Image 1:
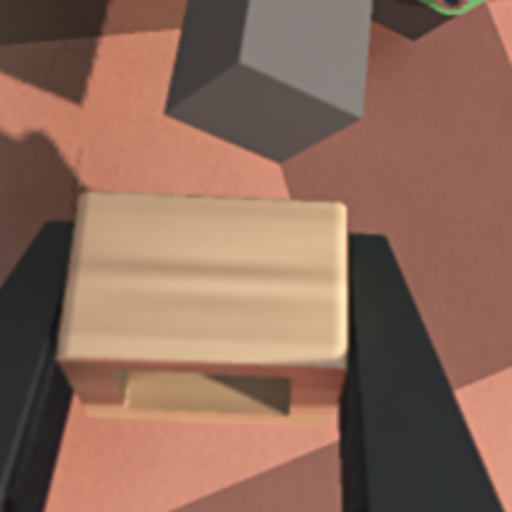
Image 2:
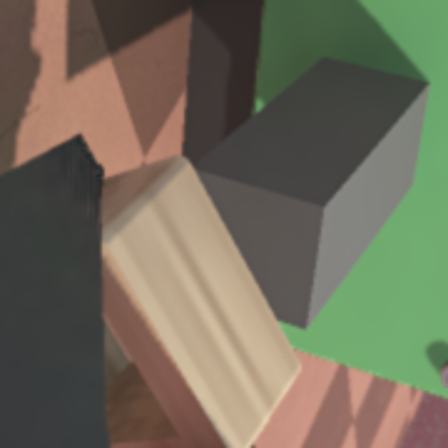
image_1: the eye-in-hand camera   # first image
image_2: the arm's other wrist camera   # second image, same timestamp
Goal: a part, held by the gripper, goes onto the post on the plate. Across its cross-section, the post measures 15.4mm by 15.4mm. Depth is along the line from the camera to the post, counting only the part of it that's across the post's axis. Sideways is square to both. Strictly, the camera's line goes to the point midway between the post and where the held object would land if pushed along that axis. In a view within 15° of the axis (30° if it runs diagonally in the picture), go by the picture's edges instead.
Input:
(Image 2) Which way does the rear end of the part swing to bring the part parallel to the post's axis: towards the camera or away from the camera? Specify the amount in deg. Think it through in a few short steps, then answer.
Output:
Leading end at [149, 287]
10 mm back along its center line: [97, 345]
If it were straight, that would be at [97, 336]
The difference has a component of 6.6 px away from the camera
At about 7.41 px/mm, that's 6.6 / 7.41 = 0.9 mm
Its rear end leans asin(0.9 / 10) = 5° that way, so its leading end points towards the camera
=> towards, 5°

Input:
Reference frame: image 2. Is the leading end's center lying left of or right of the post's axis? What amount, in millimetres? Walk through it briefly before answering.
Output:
Leading end at [149, 287], post at [248, 250]
Gap along the axis ≈ 12.3 mm
Pushed straight on, it lands at [204, 235]
Its miss has a component of 41.4 px left
Scale that way ≈ 9.24 px/mm
Offset = 41.4 / 9.24 = 4.5 mm
=> left, 4.5 mm

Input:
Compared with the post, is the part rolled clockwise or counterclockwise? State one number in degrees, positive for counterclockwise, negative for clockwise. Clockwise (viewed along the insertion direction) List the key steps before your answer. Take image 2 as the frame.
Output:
Across its leading end, its midline runs from [89, 182] to [207, 385]
Matched to the post, that would run from [150, 183] to [149, 378]
So it's rolled about 33° counterclockwise
=> +33
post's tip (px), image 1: [260, 116]
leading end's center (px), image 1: [215, 240]
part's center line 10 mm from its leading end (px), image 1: [208, 342]
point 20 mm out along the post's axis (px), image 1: [232, 304]
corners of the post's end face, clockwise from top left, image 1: [162, 114], [239, 61], [362, 118], [279, 164]
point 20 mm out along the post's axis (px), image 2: [159, 343]
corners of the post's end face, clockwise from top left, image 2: [190, 167], [324, 207], [306, 330], [180, 288]
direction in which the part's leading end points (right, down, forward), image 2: [0.48, -0.40, 0.78]
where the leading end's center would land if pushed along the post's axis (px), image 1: [233, 132]
